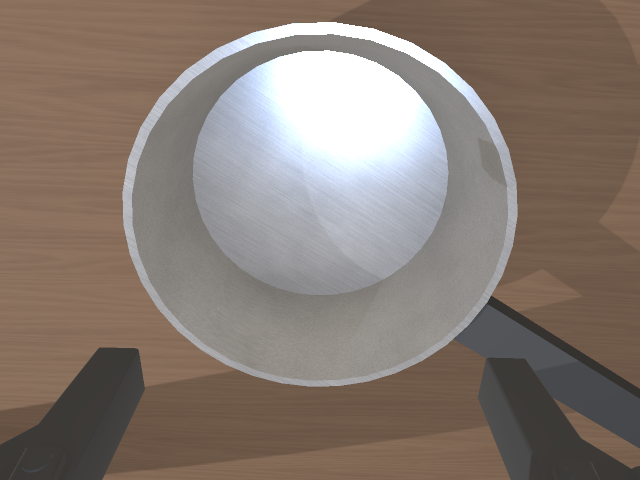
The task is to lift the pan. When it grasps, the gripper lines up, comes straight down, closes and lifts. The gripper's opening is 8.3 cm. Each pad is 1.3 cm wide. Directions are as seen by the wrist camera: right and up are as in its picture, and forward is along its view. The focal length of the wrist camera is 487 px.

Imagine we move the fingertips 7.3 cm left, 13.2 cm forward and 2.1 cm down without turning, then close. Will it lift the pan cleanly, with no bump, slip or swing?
No.

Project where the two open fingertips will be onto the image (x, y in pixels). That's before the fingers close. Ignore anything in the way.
[92, 343] and [254, 347]

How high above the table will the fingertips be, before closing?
3.0 cm

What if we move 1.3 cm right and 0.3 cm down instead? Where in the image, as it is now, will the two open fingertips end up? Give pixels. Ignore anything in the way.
[196, 382] and [536, 391]

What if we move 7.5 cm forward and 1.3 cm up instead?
[211, 288] and [419, 294]
